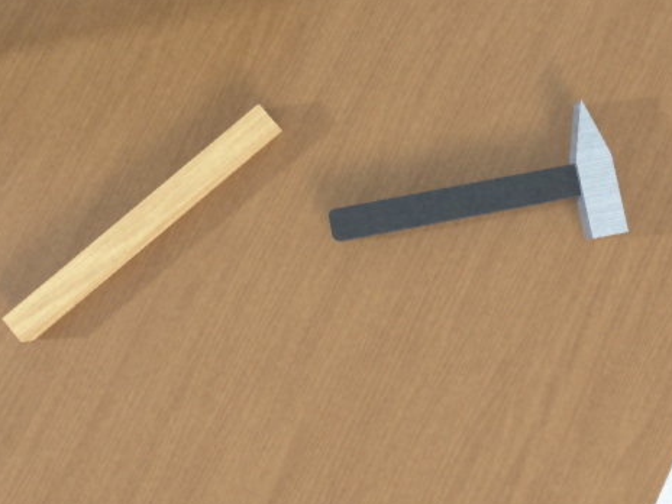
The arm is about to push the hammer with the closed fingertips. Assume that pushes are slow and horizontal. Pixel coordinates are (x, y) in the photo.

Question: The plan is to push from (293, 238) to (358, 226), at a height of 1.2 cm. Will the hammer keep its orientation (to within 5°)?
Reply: Yes
